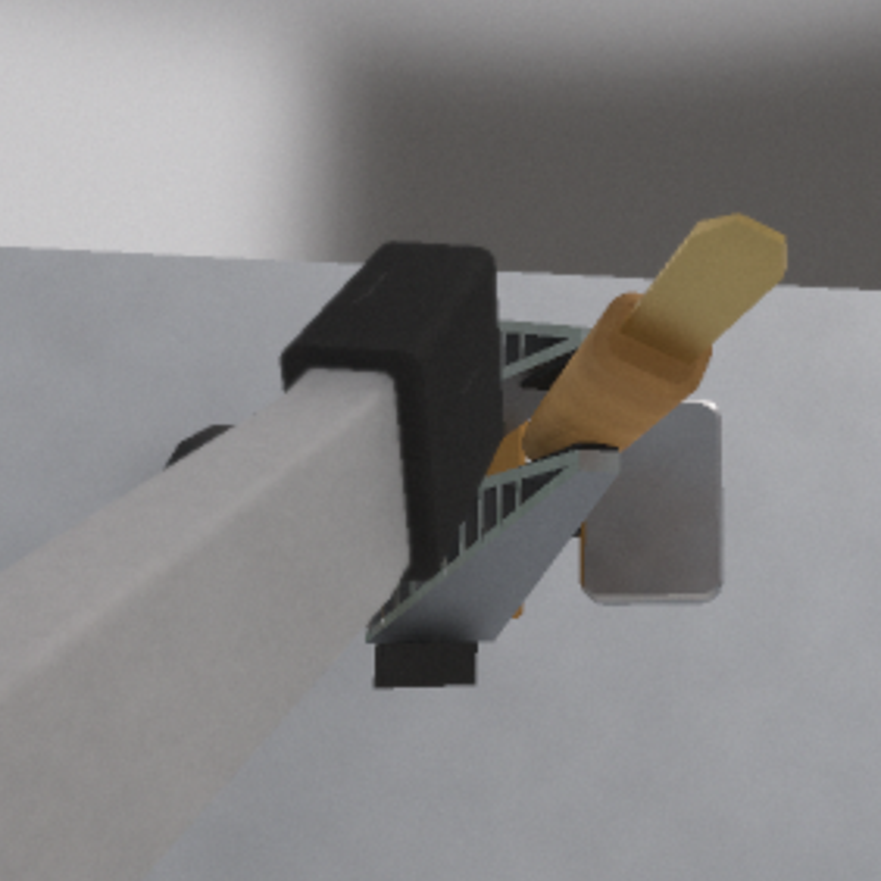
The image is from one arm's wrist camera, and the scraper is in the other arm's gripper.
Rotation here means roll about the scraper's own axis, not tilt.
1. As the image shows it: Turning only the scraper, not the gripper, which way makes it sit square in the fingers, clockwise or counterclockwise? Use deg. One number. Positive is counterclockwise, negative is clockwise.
23
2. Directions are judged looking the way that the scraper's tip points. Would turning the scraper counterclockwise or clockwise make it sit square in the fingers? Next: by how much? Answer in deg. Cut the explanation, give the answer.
clockwise, 23°
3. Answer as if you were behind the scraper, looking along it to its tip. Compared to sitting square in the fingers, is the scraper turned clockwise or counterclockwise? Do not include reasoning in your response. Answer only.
counterclockwise
